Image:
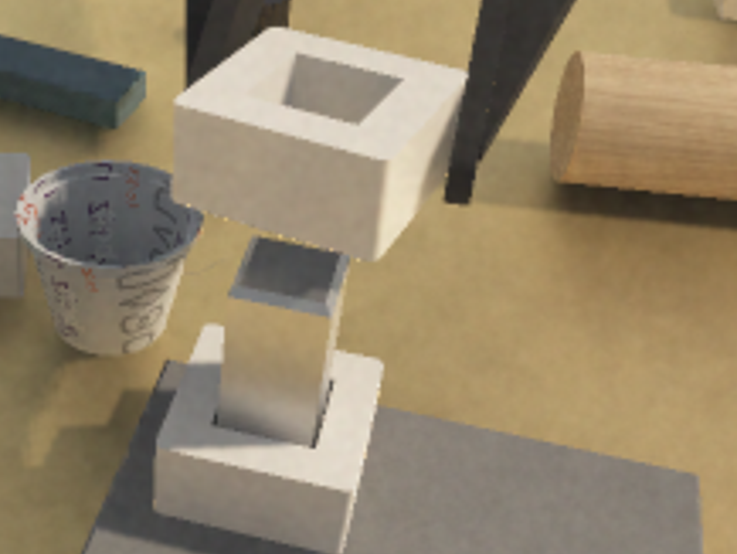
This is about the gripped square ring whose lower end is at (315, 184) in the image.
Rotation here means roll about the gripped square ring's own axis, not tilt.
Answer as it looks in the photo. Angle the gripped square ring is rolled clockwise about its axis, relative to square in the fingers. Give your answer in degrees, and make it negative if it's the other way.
+14
